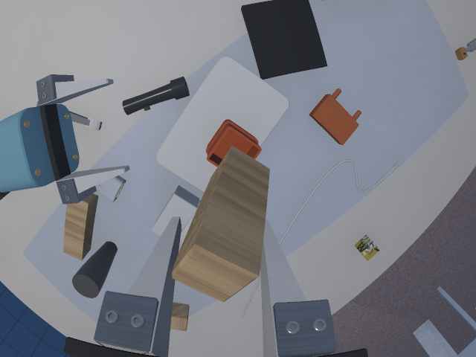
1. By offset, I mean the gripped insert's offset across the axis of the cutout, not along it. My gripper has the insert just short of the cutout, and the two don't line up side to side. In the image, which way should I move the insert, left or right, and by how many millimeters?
Left, 1.6 mm
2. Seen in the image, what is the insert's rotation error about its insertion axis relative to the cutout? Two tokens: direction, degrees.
anticlockwise 3
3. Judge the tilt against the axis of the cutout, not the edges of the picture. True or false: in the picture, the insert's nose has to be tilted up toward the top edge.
False
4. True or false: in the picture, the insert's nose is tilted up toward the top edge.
True
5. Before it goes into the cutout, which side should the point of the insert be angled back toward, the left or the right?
It should be angled back toward the left.
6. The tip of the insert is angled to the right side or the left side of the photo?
It is angled to the right side.
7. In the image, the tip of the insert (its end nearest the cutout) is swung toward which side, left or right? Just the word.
right
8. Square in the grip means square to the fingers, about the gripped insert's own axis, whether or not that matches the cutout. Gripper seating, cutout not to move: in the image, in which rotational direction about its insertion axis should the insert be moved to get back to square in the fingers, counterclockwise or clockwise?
Counterclockwise
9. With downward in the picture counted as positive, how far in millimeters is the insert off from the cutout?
+4.0 mm
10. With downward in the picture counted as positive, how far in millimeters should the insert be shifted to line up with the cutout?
-4.0 mm
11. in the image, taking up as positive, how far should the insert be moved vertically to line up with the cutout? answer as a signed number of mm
+4.0 mm
